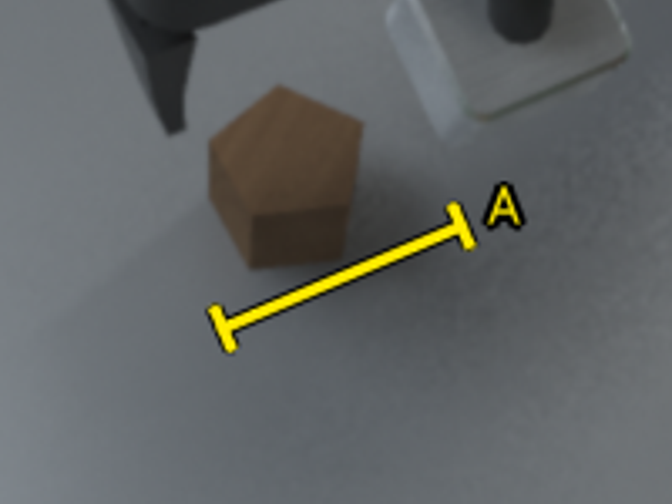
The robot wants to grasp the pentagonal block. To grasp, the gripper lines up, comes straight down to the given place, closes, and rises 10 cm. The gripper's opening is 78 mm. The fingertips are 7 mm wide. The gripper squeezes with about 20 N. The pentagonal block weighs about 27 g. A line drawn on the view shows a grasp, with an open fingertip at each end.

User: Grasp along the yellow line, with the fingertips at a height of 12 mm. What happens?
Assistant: The fingers miss it, and close on air.
